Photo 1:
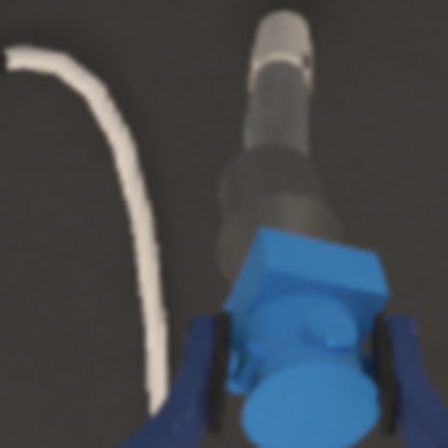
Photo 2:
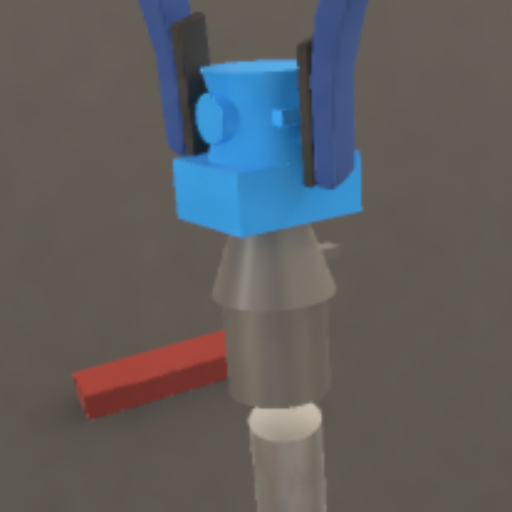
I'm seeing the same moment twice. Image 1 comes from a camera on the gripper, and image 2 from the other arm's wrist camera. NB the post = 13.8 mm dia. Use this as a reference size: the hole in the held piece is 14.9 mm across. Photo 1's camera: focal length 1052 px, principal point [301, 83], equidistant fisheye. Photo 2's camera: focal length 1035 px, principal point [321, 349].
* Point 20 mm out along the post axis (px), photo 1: [271, 219]

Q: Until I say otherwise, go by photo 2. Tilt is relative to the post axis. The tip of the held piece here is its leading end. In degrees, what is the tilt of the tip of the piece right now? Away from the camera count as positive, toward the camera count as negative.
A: -14°

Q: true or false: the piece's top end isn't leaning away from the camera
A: false
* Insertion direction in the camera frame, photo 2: [0.04, 0.82, 0.58]
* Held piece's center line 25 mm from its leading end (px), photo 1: [284, 270]
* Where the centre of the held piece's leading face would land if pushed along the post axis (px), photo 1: [270, 167]
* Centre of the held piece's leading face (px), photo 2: [279, 389]
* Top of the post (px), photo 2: [285, 418]
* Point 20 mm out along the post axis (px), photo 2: [278, 331]
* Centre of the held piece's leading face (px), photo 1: [269, 184]
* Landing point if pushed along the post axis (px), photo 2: [282, 425]
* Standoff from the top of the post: 8.6 mm

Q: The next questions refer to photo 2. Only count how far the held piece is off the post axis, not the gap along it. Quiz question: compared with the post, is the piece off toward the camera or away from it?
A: Toward it
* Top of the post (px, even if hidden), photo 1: [274, 177]
